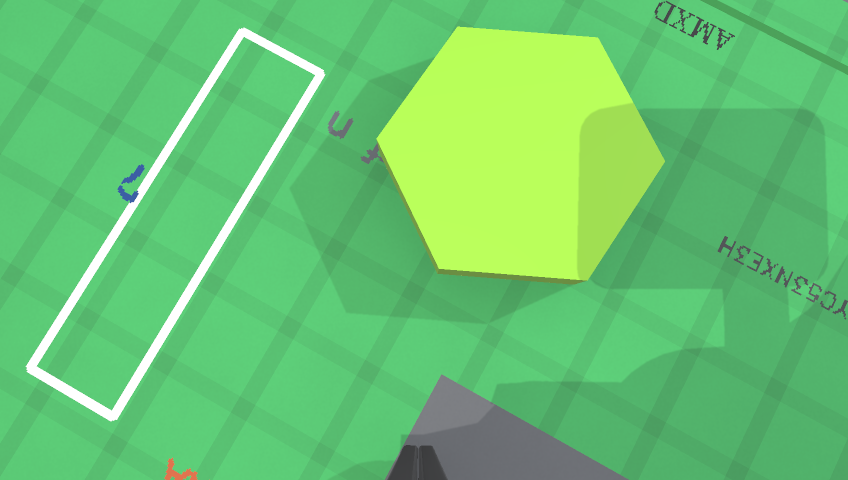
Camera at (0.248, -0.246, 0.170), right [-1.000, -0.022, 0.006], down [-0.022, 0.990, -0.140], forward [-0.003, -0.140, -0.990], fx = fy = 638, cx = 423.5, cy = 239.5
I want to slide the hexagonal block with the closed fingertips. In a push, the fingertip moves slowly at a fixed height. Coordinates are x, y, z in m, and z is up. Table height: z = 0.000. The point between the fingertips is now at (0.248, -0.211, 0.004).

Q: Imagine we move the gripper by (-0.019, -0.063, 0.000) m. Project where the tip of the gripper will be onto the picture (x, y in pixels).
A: (495, 221)

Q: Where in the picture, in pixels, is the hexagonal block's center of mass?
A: (516, 157)

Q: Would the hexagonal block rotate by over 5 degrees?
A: No.

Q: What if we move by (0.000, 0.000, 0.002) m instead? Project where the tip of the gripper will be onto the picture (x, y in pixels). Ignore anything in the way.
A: (417, 471)
